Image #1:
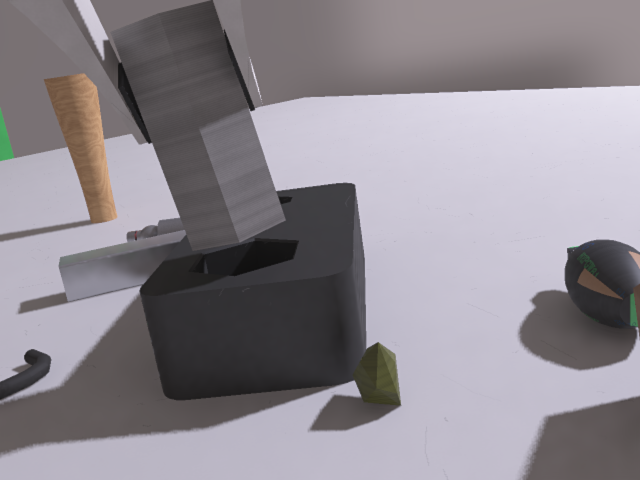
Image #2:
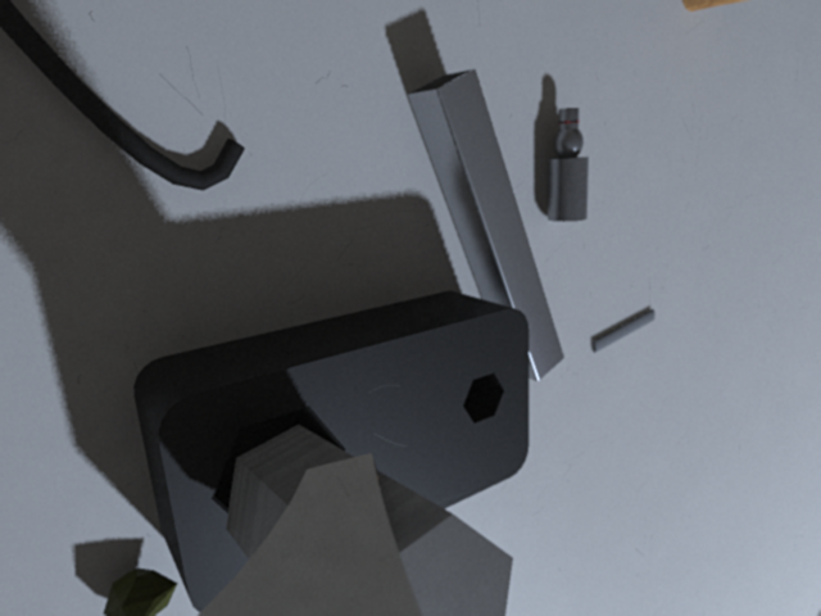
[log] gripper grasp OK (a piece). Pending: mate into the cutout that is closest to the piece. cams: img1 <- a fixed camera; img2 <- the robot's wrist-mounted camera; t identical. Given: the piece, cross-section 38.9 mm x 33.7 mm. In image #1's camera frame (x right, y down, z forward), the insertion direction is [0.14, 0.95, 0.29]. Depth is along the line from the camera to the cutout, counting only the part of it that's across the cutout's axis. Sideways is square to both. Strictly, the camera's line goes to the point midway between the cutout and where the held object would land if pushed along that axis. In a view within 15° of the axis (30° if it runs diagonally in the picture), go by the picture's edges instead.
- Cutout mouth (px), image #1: [245, 255]
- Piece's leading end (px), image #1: [239, 229]
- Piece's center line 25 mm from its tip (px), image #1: [215, 163]
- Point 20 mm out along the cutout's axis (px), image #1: [235, 202]
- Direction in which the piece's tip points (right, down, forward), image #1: [0.29, 0.92, 0.27]
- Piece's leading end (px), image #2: [288, 491]
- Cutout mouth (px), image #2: [282, 472]
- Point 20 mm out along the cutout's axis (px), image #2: [309, 502]
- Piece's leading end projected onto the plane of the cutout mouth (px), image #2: [275, 475]
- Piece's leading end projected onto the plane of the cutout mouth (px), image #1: [244, 257]
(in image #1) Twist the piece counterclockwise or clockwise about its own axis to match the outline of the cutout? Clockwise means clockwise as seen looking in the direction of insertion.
Clockwise
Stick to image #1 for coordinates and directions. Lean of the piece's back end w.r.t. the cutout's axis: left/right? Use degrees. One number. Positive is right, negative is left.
-9
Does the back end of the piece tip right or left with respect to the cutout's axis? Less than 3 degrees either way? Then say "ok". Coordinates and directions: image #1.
Left
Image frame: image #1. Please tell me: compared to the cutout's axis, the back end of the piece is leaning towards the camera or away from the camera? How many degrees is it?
2 degrees away
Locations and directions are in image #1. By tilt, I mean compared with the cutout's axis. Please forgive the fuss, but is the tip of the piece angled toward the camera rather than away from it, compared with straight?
Yes
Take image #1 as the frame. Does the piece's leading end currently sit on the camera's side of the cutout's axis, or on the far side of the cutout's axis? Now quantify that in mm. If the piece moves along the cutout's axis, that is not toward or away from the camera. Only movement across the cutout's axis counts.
2.4 mm to the camera's side
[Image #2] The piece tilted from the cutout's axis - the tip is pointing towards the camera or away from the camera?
Away
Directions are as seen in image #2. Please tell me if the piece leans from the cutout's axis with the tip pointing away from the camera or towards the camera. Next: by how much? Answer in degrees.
8 degrees away
